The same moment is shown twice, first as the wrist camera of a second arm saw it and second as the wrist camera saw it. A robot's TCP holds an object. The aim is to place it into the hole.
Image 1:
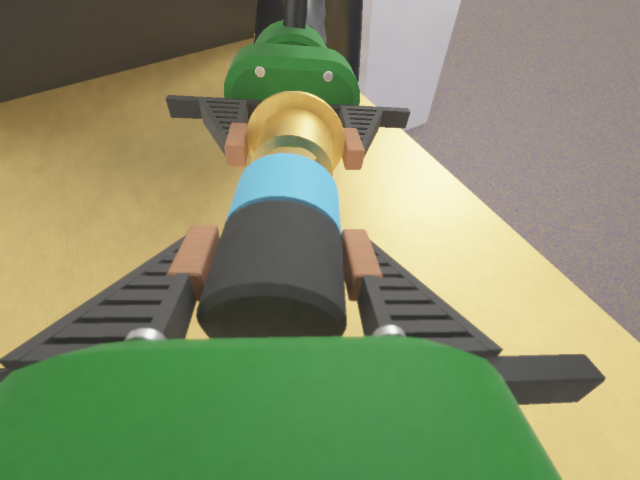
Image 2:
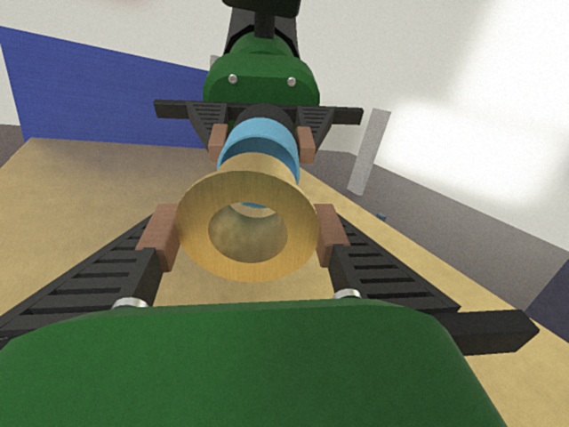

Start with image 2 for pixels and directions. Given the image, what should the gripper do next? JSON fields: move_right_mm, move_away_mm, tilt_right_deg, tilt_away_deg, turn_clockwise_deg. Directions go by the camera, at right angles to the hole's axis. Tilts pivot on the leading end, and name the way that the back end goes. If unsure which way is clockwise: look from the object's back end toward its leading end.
{"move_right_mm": 0.2, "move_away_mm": 0.1, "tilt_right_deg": 0, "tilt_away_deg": 0, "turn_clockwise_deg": 0}
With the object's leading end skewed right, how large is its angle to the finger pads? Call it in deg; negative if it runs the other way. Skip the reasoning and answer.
+5
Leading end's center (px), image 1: [291, 174]
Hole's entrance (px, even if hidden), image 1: [288, 197]
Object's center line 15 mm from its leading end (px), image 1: [294, 154]
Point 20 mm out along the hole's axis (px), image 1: [292, 167]
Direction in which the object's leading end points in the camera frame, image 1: [-0.01, 0.73, -0.68]
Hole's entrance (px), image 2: [258, 174]
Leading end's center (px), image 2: [255, 192]
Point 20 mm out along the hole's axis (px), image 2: [254, 199]
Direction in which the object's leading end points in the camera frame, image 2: [-0.01, -0.59, 0.81]
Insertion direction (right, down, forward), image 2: [-0.01, -0.59, 0.81]
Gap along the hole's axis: 15.0 mm
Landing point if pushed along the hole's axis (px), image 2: [258, 174]
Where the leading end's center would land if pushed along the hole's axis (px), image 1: [289, 197]
